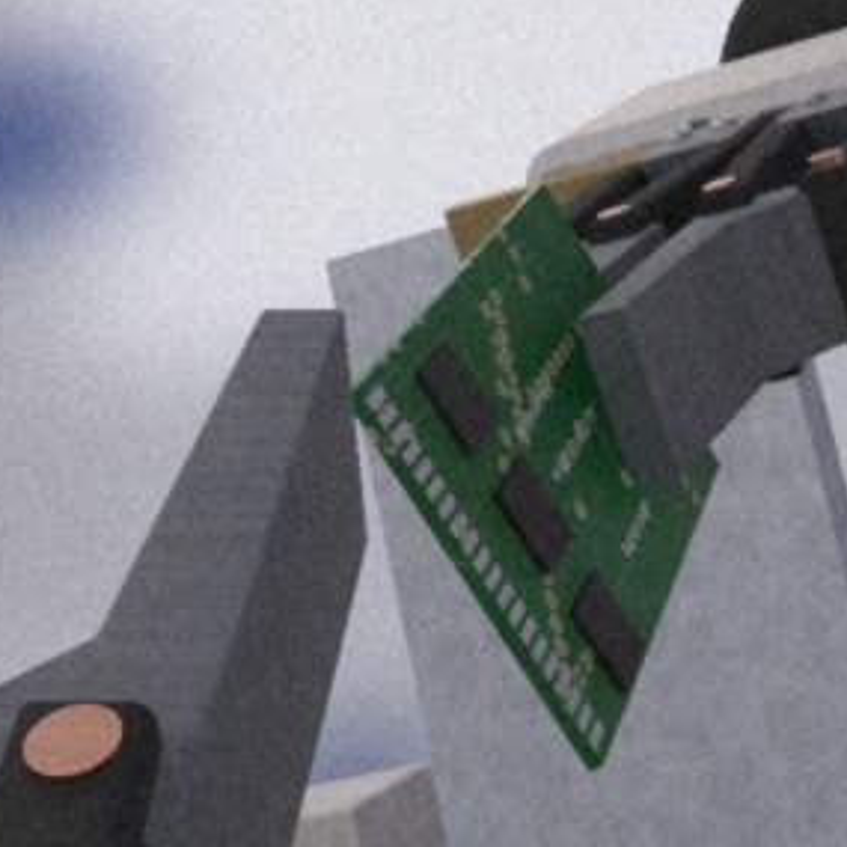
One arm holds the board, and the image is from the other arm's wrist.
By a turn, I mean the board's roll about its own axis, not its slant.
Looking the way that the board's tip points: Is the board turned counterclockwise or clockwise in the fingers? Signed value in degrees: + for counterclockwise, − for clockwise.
-12
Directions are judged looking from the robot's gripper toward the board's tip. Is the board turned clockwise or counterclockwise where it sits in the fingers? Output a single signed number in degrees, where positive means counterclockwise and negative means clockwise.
-12
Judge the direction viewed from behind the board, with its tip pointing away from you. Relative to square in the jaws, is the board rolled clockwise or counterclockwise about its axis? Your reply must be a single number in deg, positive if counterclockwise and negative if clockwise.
-12
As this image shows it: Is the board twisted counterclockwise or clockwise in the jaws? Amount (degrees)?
Counterclockwise, 12°
